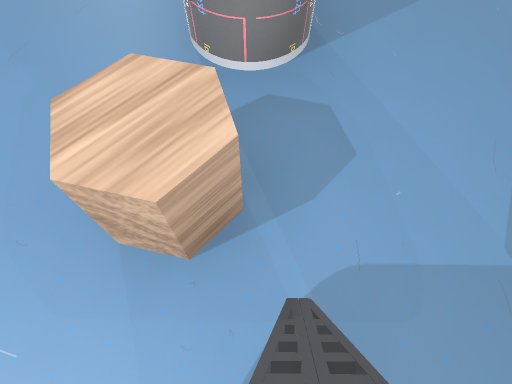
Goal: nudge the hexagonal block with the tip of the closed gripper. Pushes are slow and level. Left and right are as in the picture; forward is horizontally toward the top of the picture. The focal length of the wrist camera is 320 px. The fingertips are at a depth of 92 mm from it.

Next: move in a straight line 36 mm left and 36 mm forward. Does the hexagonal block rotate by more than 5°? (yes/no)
no

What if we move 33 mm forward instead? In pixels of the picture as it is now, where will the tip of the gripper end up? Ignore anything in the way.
(291, 203)

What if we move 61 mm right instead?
(509, 304)

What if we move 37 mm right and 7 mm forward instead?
(419, 281)
